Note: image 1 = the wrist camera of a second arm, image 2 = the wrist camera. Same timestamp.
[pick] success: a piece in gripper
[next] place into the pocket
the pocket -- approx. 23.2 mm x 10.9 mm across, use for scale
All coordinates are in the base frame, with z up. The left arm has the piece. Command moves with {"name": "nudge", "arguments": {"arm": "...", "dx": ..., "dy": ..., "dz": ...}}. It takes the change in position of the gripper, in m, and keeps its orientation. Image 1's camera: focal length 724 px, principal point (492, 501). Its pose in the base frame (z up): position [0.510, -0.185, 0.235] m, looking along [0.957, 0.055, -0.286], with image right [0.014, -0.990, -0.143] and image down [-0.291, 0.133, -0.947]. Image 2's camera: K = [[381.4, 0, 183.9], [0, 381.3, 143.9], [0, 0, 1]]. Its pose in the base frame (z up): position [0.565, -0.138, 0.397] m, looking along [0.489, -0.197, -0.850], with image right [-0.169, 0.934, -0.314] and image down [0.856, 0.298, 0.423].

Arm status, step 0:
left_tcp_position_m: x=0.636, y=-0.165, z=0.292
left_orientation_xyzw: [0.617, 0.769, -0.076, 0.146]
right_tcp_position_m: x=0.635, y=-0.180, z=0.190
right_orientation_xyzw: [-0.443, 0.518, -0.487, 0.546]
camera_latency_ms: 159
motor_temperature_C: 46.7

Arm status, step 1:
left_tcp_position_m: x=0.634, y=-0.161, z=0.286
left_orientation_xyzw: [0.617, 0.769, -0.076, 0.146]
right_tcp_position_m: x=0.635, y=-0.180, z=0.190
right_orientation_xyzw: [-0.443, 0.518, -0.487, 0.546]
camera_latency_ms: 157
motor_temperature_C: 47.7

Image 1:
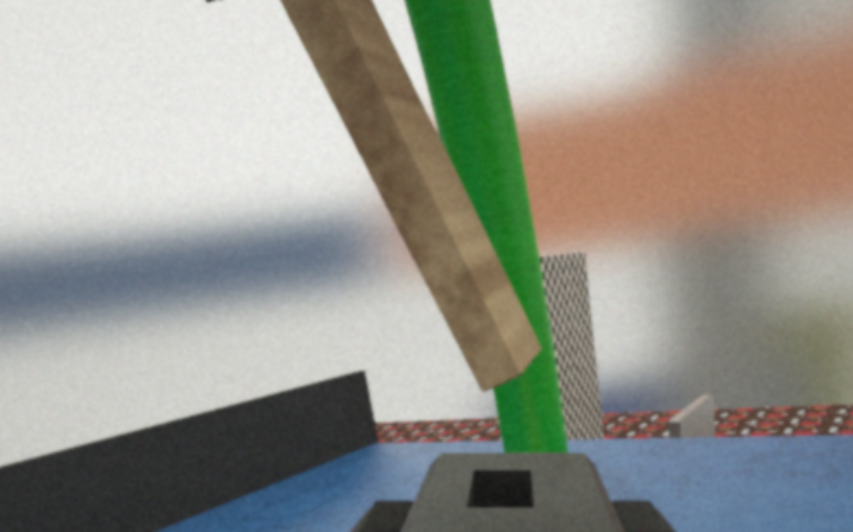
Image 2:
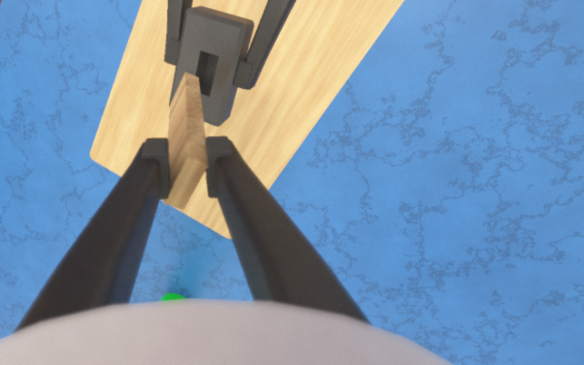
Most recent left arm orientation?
[0.617, 0.769, -0.076, 0.146]
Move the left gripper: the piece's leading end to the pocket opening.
{"name": "nudge", "arguments": {"arm": "left", "dx": -0.005, "dy": 0.005, "dz": -0.019}}
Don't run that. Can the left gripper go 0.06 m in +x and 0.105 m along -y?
{"name": "nudge", "arguments": {"arm": "left", "dx": 0.060, "dy": -0.105, "dz": 0.000}}
